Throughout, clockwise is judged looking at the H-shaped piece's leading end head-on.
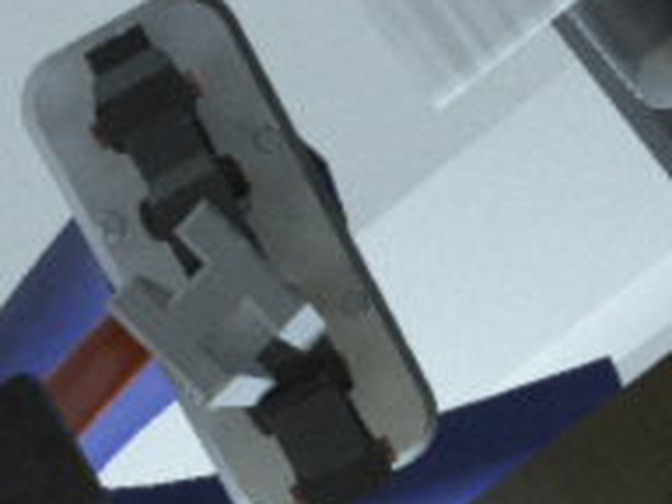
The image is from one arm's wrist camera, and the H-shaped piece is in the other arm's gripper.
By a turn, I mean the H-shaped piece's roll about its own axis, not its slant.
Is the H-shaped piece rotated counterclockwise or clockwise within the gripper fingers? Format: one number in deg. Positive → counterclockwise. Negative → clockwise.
17
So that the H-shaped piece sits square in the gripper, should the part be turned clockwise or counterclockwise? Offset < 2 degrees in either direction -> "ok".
clockwise
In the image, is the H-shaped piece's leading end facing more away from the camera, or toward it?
toward
